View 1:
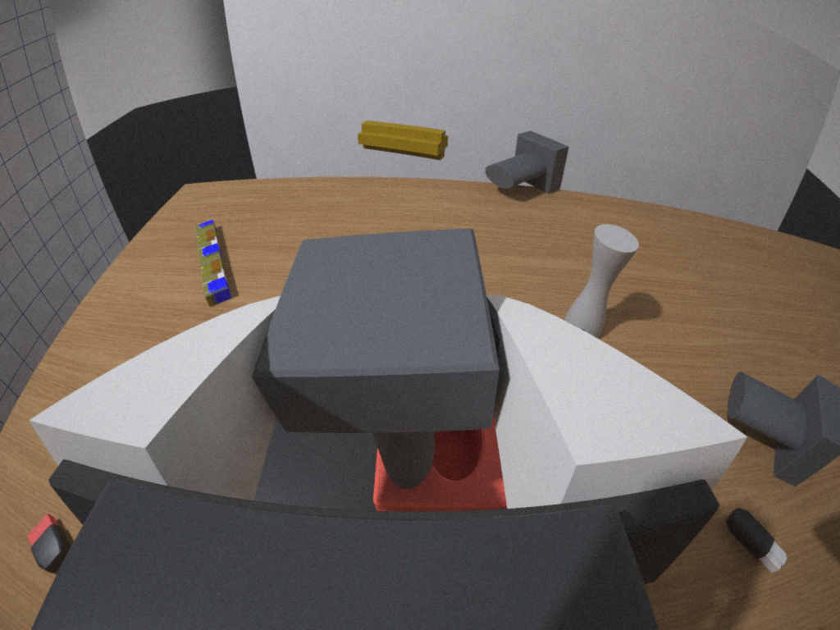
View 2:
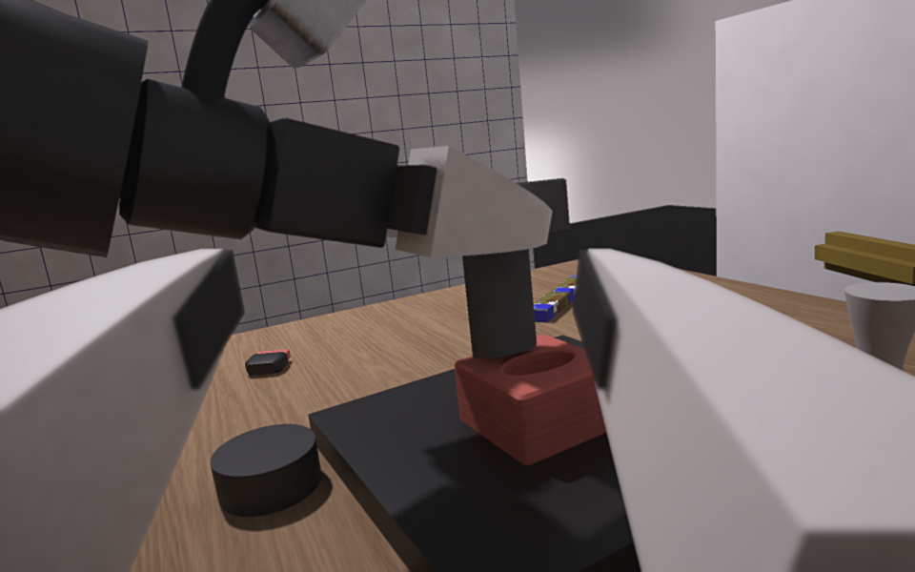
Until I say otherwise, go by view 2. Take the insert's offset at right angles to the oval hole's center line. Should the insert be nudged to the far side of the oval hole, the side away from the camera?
No

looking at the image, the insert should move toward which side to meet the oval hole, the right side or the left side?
the right side

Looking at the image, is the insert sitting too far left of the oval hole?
Yes

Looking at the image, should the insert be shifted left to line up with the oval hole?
No

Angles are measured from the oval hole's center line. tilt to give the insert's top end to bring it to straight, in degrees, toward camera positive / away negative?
+5°

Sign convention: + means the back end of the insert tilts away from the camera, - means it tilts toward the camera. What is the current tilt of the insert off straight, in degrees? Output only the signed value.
+5
